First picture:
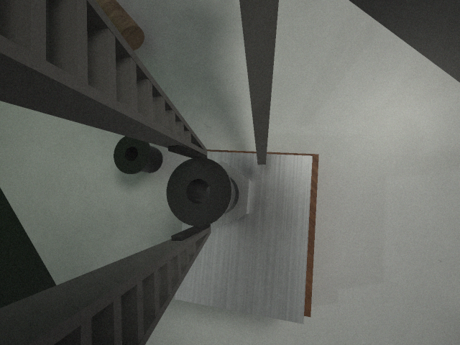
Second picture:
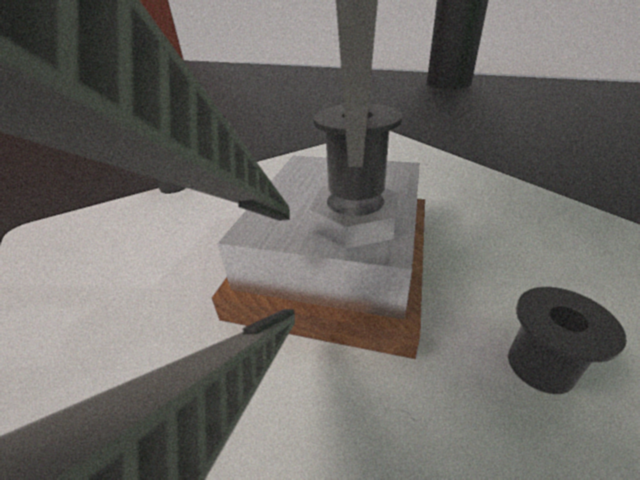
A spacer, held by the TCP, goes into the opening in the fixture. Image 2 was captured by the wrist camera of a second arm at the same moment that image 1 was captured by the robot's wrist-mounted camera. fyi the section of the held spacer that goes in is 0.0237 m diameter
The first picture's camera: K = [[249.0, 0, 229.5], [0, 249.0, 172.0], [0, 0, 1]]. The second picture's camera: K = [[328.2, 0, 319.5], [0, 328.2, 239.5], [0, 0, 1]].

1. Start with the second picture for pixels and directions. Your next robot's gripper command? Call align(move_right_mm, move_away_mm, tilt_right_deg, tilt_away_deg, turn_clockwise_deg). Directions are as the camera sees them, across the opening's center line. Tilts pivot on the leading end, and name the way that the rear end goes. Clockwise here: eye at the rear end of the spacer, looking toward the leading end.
align(-0.3, 0.1, 0, 0, 0)
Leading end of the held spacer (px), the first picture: [215, 193]
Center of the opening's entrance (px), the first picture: [218, 194]
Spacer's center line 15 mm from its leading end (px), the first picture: [207, 192]
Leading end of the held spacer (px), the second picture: [356, 186]
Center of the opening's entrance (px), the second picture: [355, 200]
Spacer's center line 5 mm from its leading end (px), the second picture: [356, 175]
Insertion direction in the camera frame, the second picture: [0.05, 0.81, 0.59]
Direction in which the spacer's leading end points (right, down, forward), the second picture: [0.05, 0.81, 0.59]
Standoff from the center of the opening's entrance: 7 mm
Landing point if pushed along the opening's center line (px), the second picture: [356, 201]
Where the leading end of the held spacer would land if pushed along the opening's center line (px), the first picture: [218, 193]
